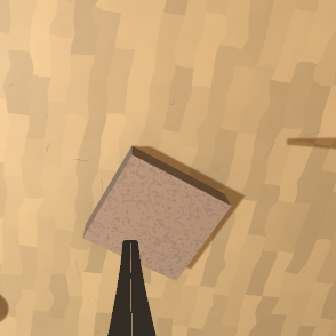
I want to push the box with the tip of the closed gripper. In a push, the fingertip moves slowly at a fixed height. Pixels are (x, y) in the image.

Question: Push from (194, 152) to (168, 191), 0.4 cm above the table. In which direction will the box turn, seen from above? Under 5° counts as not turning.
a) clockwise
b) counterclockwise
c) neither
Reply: c
